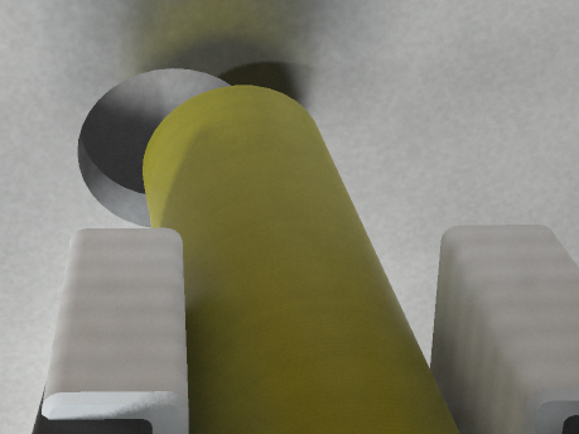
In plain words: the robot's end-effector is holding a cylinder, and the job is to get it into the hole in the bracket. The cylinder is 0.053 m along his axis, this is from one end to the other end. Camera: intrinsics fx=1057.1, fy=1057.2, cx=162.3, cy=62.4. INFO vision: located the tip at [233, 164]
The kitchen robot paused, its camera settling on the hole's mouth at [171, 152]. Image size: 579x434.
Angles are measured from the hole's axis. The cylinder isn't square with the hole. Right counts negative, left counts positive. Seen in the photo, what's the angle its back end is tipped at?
-4°
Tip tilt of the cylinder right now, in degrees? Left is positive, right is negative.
+4°
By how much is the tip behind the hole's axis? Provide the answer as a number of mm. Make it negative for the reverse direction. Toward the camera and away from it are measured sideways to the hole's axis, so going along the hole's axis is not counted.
-1
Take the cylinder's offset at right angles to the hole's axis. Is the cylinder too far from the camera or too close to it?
Too close to the camera, by 1 mm.
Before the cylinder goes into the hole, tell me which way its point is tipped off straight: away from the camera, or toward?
Toward
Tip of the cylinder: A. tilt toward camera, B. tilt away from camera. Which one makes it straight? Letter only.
B
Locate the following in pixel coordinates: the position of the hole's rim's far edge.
[184, 228]
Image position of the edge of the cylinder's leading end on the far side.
[243, 236]
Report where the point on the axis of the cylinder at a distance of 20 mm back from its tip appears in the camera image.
[275, 298]
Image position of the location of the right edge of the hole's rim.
[264, 138]
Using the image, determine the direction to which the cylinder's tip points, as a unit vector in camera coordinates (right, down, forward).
[-0.12, -0.47, 0.87]
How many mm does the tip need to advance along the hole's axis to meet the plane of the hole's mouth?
6 mm
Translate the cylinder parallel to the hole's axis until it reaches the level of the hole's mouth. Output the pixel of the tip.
[227, 135]
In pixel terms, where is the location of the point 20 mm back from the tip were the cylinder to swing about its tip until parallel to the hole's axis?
[259, 293]
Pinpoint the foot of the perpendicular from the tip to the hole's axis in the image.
[174, 181]
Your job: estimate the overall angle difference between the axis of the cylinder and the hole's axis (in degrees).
4
